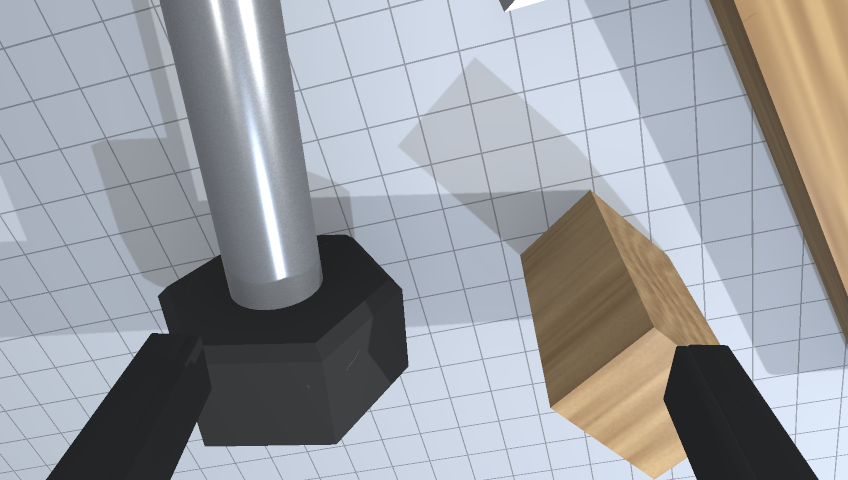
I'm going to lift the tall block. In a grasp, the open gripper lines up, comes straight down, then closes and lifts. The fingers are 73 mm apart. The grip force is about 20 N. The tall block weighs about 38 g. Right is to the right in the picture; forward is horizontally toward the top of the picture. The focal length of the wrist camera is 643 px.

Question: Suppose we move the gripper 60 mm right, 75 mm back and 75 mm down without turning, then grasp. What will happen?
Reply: The fingers miss it, and close on air.
